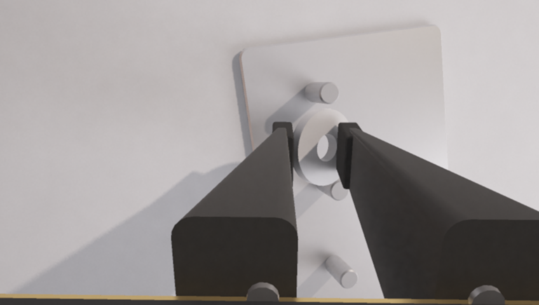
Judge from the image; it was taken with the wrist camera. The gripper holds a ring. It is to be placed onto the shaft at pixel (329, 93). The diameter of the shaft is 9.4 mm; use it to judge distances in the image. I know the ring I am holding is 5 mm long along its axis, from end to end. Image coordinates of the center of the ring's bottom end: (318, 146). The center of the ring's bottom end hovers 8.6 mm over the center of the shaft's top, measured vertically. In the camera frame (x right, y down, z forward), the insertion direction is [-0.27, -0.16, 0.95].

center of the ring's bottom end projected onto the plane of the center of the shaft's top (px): (310, 143)

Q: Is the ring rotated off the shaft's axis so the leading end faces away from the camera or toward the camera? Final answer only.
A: toward
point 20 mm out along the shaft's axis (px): (351, 94)

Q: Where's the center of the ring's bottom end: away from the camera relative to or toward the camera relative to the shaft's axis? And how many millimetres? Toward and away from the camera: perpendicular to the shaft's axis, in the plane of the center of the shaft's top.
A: toward, 3.4 mm
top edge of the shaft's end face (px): (332, 83)
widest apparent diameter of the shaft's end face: 19 px
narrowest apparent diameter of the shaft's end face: 17 px

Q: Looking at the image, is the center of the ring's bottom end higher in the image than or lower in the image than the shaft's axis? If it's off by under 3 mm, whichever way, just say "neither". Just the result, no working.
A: lower

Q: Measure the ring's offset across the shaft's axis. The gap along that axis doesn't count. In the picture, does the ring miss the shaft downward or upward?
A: It misses downward in the picture.
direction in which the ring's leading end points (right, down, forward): [-0.61, -0.13, 0.78]
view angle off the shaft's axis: 24°
